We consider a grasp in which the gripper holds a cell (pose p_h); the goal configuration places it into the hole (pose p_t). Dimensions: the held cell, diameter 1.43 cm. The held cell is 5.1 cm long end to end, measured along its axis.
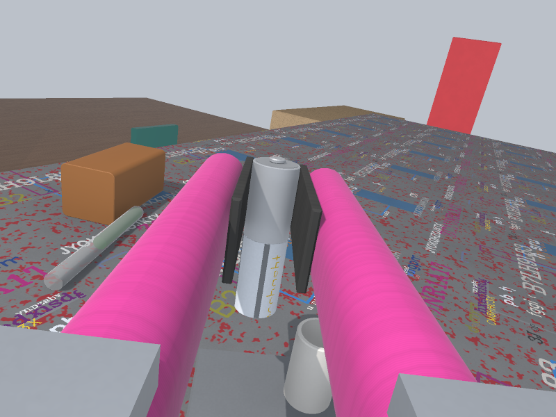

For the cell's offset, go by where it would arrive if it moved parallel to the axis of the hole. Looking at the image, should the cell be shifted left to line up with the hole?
No
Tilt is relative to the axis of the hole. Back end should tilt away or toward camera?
toward
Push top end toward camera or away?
toward
